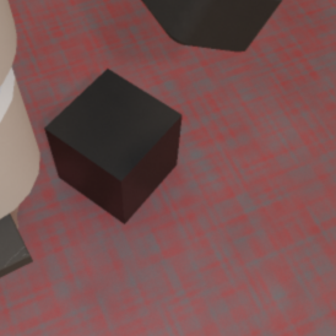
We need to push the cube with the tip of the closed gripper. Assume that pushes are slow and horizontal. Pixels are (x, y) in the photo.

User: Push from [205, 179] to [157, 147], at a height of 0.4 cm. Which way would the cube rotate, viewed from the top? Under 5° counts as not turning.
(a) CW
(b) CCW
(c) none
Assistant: b
